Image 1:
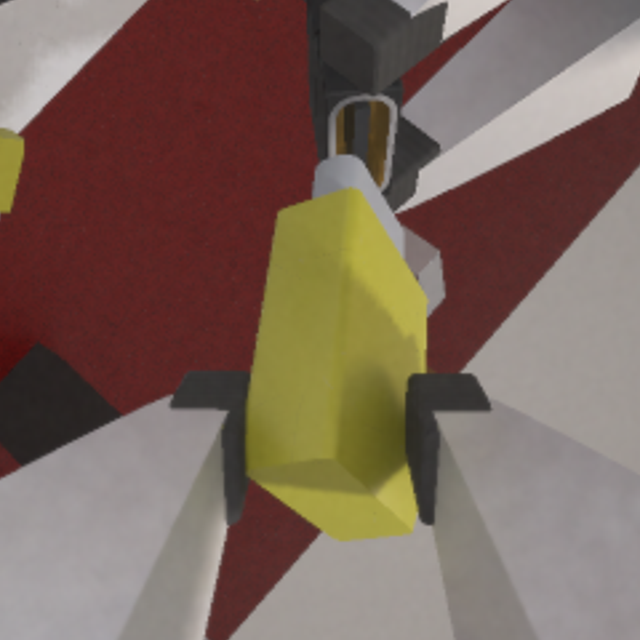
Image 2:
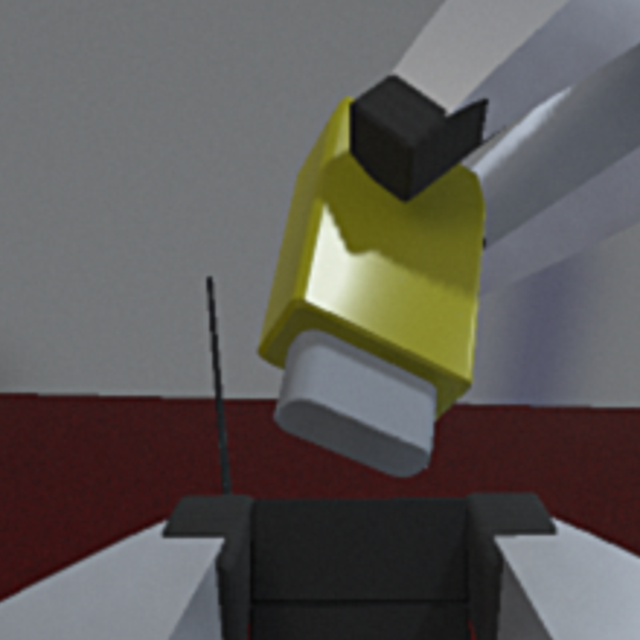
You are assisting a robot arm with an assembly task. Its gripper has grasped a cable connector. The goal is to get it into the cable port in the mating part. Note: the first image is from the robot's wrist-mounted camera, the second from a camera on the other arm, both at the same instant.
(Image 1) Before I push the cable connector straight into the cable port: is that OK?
Not yet. Tilt the cable connector's rear end 11 degrees right and 10 degrees away from the camera, pivoting on its tip. Turn it 28 degrees clockwise, as seen from its rear end. Shift the cable connector 1.5 mm right. Then slide it straight in.
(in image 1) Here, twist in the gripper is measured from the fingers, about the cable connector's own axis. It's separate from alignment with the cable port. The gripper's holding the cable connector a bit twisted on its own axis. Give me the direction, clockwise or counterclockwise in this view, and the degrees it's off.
Counterclockwise, 28°
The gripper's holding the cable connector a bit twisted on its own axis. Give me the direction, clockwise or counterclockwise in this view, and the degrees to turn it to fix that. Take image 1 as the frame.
Clockwise, 28°
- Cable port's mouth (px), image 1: (361, 151)
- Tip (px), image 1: (362, 204)
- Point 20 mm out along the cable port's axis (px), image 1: (380, 252)
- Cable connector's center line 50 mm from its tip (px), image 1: (336, 487)
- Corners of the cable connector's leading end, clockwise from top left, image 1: (308, 164), (355, 147), (410, 240), (367, 252)
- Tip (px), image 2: (353, 440)
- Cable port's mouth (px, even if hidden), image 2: (358, 513)
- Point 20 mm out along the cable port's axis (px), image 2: (357, 365)
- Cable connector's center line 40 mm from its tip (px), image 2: (387, 222)
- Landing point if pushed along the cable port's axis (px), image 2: (354, 516)
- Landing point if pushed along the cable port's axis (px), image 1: (352, 154)
